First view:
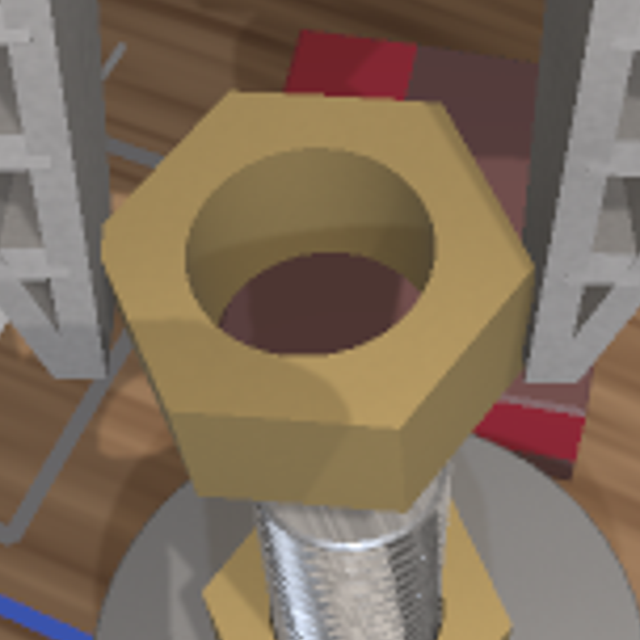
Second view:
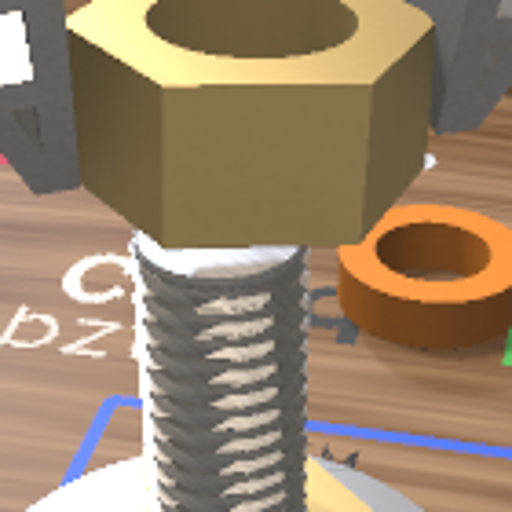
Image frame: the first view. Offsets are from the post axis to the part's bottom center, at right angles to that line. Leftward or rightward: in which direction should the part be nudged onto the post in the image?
Rightward
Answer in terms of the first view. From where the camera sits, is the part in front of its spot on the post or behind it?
behind
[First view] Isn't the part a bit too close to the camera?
No
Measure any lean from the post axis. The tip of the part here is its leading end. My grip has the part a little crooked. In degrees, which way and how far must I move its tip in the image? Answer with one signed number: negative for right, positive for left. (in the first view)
2.2°
